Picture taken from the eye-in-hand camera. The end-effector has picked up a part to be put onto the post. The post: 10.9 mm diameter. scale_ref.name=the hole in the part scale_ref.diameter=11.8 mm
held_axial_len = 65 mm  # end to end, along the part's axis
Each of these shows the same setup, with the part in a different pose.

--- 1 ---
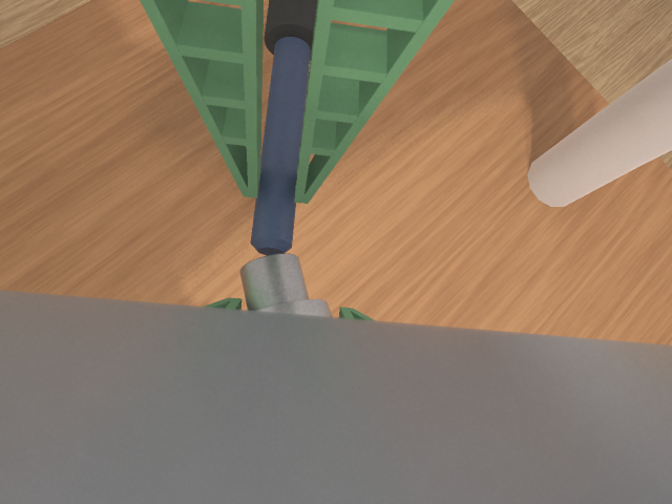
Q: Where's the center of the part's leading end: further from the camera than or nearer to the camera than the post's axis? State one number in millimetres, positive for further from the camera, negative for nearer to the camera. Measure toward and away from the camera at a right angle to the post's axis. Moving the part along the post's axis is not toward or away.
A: 3.1

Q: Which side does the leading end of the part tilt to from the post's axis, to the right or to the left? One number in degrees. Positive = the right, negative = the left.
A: -18
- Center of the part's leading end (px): (269, 264)

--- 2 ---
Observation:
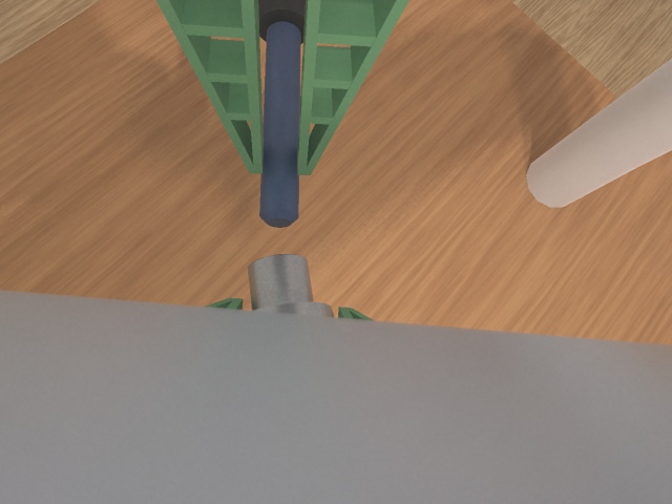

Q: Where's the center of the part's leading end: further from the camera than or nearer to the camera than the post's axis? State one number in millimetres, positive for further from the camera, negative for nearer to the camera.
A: -1.6

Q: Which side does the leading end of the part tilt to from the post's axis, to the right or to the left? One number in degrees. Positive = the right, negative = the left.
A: -8
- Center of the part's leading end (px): (277, 264)

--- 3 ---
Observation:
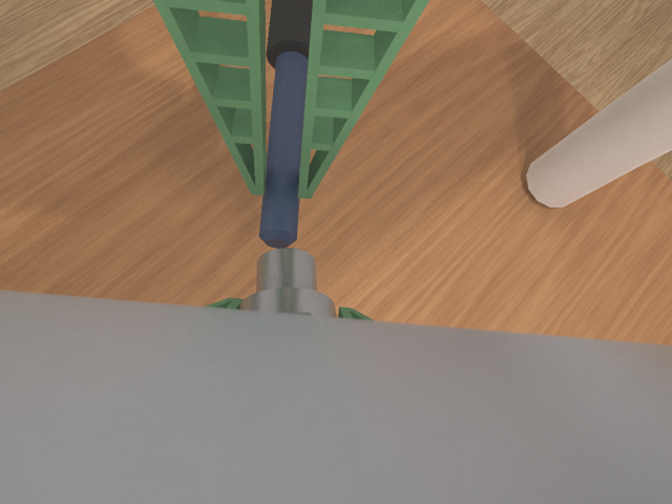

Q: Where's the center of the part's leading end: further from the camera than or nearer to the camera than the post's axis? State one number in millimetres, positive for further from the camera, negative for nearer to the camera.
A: -3.9

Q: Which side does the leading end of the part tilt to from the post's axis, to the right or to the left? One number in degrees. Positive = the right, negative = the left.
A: -4
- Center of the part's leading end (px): (286, 262)

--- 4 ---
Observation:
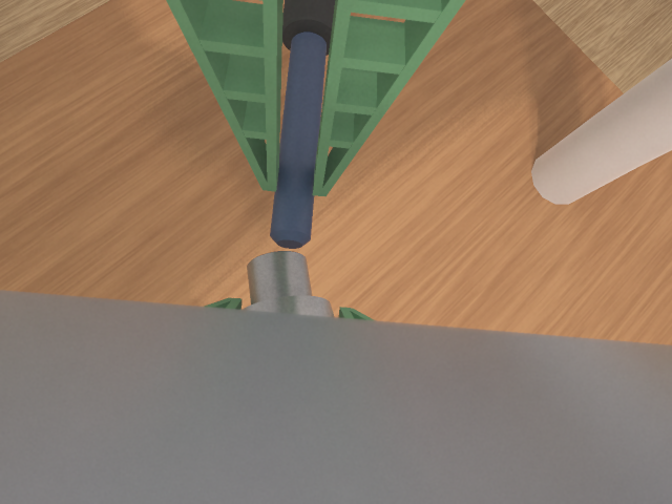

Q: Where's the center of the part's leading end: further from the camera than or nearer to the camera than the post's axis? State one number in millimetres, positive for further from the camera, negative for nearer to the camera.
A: 3.5

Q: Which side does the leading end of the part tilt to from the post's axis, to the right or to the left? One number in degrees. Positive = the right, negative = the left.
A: -13
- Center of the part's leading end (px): (276, 263)
